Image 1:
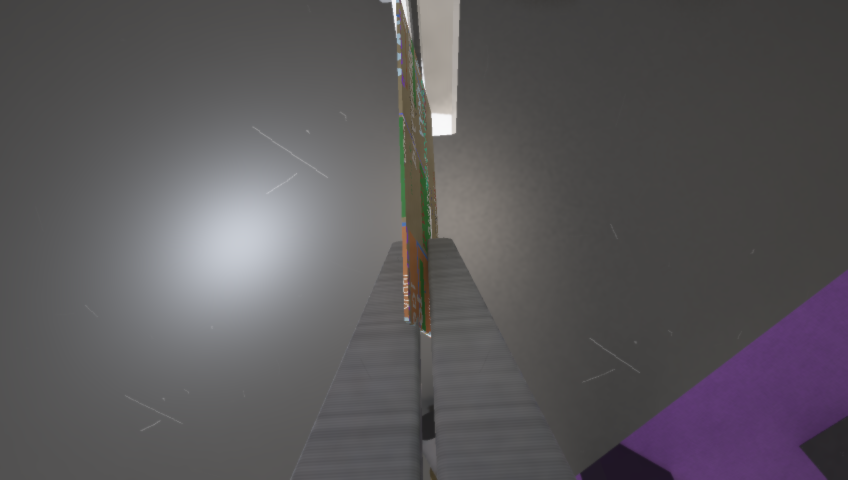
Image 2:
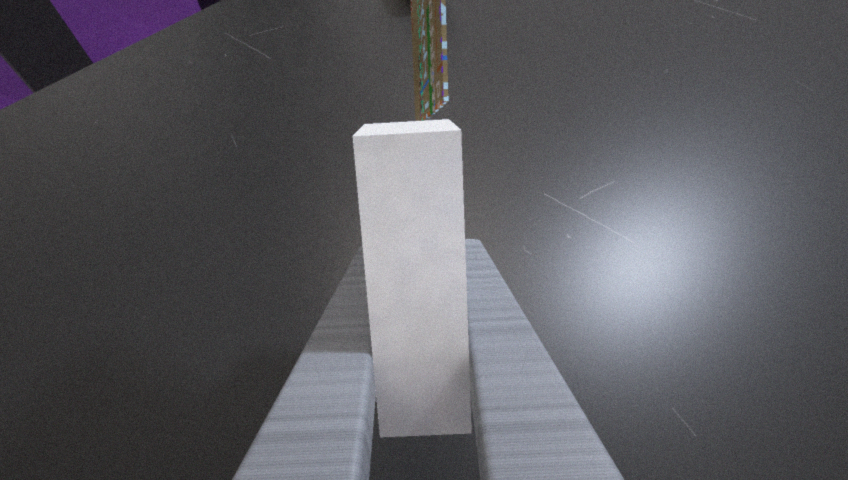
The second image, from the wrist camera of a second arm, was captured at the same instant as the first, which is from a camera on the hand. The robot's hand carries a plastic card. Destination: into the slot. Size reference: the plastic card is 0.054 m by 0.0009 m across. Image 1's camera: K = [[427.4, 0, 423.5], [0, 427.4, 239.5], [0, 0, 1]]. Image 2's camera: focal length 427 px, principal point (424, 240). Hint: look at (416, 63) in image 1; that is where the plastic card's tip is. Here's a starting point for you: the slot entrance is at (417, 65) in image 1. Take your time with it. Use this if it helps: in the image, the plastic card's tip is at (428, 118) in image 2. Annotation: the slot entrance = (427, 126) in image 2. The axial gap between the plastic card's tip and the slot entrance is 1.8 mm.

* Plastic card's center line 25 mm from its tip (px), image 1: (419, 130)
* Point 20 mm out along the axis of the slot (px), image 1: (421, 114)
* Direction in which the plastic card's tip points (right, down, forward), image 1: [-0.04, -0.95, 0.32]
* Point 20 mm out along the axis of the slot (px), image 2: (423, 42)
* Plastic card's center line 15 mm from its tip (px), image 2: (425, 55)
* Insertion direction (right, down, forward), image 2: [0.06, 0.97, 0.23]
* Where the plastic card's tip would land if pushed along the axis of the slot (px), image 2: (428, 125)
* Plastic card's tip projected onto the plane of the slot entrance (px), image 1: (416, 59)
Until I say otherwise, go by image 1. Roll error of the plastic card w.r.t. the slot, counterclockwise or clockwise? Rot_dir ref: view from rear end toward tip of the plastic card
Counterclockwise
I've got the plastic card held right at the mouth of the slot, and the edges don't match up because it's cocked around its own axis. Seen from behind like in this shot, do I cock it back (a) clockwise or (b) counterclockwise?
a
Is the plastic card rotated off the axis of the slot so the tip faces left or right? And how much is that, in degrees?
1 deg right
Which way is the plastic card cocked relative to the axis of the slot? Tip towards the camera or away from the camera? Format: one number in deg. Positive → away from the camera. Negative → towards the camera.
-4
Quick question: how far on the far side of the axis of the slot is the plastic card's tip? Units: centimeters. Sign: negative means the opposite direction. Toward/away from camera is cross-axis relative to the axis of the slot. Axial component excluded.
-0.24
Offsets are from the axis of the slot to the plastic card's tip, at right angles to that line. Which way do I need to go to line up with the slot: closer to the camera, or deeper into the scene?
Deeper into the scene.
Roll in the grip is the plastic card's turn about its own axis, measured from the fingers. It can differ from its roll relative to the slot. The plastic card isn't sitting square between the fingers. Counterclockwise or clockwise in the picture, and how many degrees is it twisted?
Counterclockwise, 7°
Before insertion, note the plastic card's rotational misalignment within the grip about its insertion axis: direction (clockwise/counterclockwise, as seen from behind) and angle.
Counterclockwise, 7°
